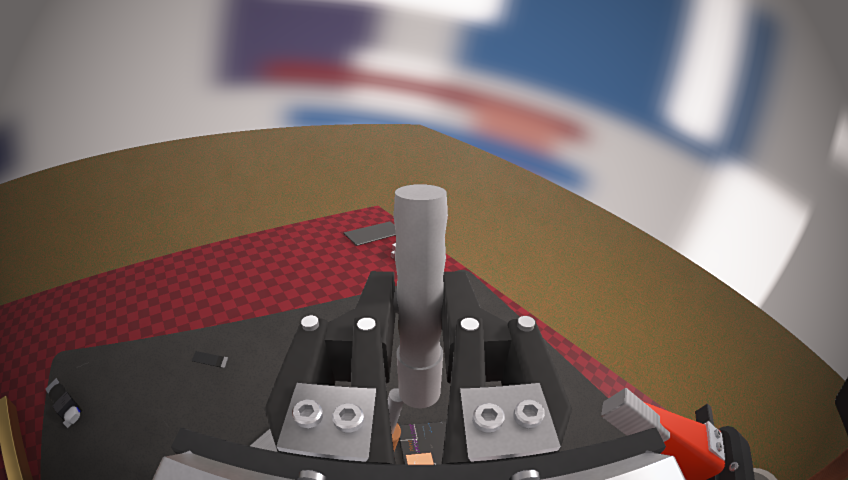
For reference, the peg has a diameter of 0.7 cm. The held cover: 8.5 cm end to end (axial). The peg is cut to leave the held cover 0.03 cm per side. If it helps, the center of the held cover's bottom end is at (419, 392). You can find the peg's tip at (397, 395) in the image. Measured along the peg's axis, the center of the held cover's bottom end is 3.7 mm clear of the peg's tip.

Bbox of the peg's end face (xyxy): [389, 388, 405, 401]
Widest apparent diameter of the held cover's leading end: 41 px
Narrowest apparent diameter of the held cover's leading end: 32 px
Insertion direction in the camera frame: [-0.20, 0.85, 0.49]
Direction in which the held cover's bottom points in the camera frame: [-0.01, 0.90, 0.44]
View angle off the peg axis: 33°
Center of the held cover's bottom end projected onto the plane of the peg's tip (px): (418, 396)
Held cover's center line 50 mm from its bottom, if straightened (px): (450, 307)
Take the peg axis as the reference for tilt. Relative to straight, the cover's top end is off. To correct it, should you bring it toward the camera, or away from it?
toward
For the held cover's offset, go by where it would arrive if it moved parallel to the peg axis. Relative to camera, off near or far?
Far
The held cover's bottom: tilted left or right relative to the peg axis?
Right
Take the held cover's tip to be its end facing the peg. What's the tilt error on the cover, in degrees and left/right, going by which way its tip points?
12° right
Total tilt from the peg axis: 12°
